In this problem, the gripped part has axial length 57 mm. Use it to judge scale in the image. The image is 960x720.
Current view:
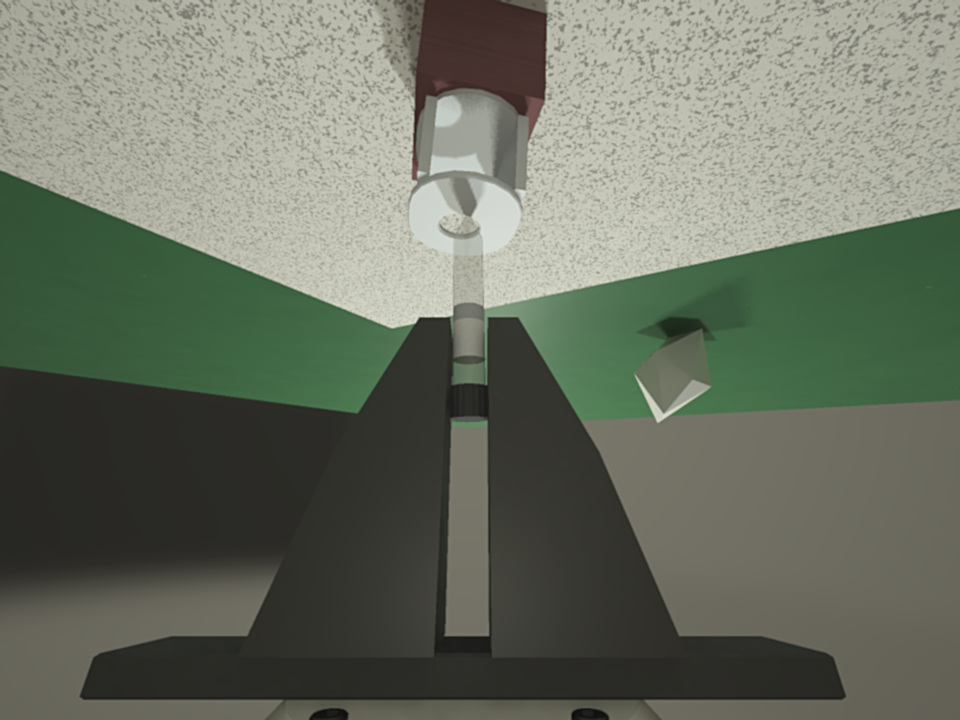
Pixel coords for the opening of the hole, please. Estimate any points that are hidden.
(459, 227)
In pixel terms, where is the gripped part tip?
(467, 217)
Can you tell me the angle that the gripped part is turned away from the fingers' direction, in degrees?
10.5 degrees
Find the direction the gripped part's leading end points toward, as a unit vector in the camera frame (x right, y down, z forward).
[-0.02, -0.96, 0.28]
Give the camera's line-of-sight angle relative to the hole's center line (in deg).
57.4 degrees
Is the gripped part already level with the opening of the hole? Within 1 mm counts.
Yes
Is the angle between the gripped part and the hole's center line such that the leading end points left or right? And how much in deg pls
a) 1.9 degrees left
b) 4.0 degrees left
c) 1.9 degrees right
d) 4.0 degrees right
b
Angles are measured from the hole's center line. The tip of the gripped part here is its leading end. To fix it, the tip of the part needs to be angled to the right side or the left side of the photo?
It needs to be angled to the right side.
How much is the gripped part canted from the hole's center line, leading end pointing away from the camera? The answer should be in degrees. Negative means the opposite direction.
1.8
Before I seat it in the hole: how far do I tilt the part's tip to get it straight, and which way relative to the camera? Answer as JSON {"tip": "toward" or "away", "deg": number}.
{"tip": "toward", "deg": 1.8}
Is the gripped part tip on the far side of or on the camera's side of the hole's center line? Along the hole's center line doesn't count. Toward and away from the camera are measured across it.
Camera's side
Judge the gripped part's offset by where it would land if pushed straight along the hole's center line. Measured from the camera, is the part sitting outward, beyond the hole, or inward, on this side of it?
Inward
